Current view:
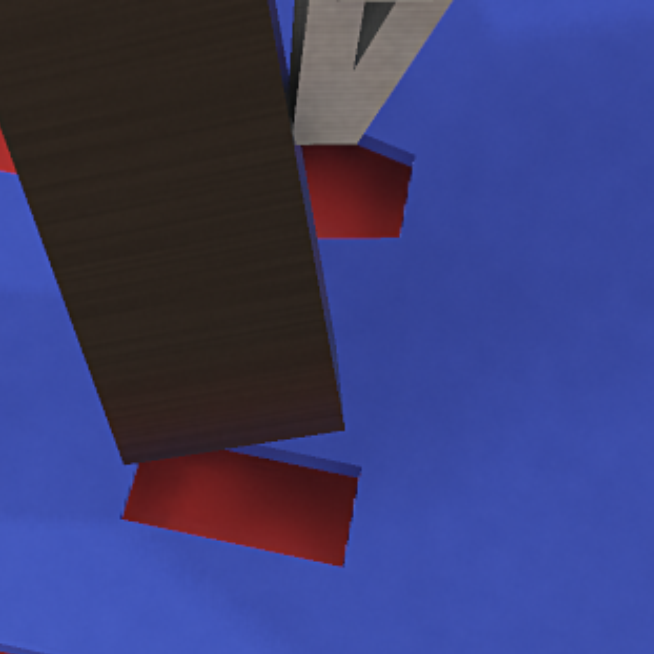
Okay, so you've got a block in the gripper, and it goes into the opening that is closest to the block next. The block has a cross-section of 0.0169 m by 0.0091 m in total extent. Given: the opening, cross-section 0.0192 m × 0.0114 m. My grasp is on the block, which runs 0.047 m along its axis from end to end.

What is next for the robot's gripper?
Tilt the block's tail end 17° right, pivoting on its tip. Roll it 12° clockwise, as seen from its tail end. Move the block 2.0 mm right and 2.8 mm away from the camera. Then guide it straight in.
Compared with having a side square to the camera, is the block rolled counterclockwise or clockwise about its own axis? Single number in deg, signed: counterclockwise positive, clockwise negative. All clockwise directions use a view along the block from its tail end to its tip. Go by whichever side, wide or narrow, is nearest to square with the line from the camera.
-9
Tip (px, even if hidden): [232, 409]
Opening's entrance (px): [243, 492]
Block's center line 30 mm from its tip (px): [140, 65]
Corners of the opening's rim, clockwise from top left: [148, 421], [361, 466], [343, 567], [119, 518]
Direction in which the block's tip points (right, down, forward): [0.24, 0.59, 0.77]
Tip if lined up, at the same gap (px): [262, 388]
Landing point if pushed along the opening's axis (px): [215, 513]
